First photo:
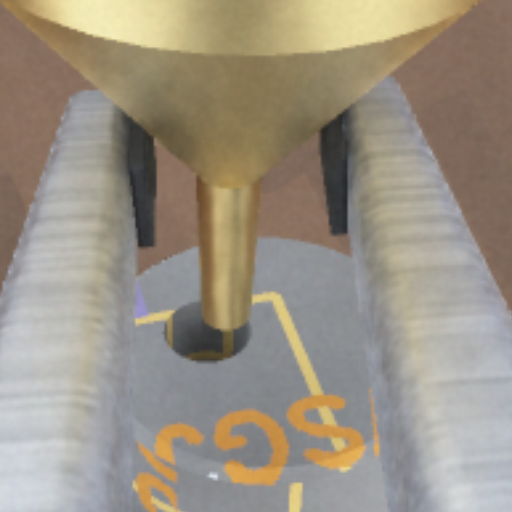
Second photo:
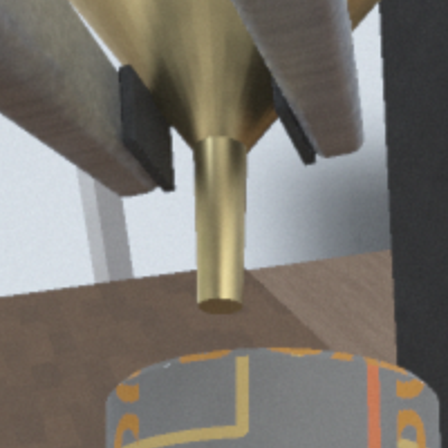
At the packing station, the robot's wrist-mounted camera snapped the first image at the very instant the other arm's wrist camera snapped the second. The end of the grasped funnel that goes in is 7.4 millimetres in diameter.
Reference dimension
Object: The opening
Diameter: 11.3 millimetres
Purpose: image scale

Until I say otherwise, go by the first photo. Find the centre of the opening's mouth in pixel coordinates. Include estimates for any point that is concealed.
x=207, y=330

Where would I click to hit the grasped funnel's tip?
x=226, y=312

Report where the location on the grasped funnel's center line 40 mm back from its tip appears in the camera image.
x=232, y=31

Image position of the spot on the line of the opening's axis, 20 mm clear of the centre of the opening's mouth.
x=208, y=212

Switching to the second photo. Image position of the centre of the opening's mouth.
x=226, y=408

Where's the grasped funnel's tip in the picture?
x=220, y=306

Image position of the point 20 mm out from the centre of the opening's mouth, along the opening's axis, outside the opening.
x=226, y=271

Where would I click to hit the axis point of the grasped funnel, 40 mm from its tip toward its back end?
x=220, y=30

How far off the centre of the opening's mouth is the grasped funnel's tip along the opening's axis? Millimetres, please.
11.4 mm

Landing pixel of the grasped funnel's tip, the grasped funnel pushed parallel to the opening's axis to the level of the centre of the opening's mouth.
x=220, y=389

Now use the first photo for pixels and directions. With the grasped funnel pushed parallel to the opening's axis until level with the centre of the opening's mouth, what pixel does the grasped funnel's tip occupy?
x=224, y=378

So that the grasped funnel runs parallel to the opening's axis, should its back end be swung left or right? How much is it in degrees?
0 degrees

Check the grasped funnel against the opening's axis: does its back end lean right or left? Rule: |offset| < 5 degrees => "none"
none

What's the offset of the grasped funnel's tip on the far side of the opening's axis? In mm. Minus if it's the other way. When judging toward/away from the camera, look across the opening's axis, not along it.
-8.3

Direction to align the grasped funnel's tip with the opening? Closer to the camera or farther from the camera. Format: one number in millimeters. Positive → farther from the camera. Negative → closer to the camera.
8.3

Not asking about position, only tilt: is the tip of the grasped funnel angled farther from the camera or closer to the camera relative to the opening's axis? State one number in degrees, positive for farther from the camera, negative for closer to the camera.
0
